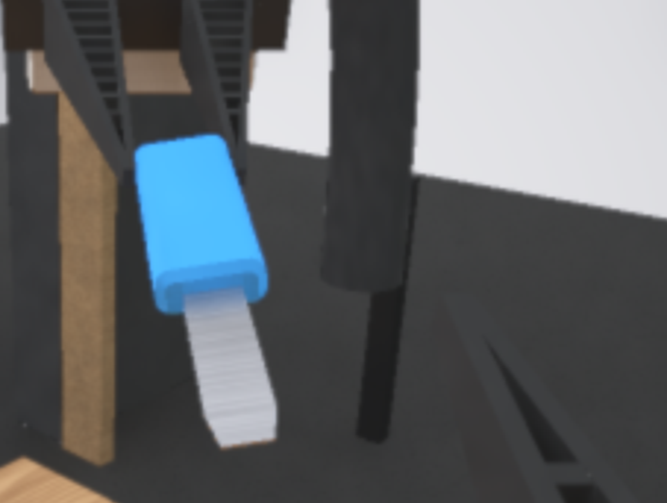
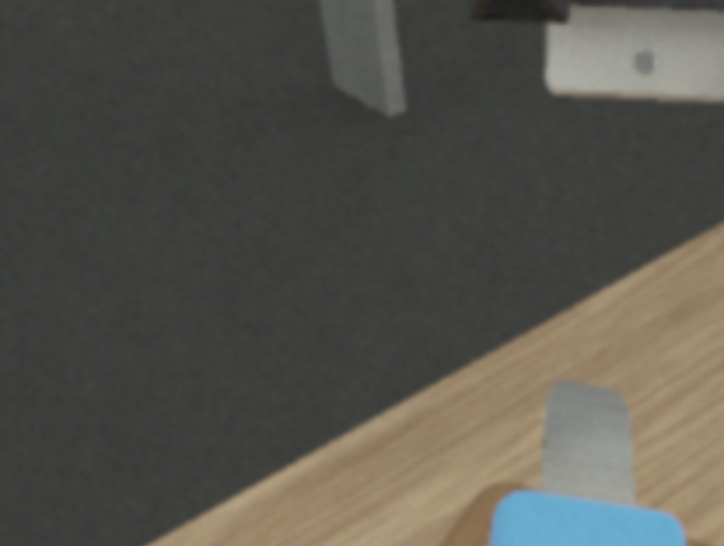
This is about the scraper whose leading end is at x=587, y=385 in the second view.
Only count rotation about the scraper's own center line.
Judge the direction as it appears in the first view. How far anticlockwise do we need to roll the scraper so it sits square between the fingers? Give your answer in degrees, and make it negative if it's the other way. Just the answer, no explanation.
-9
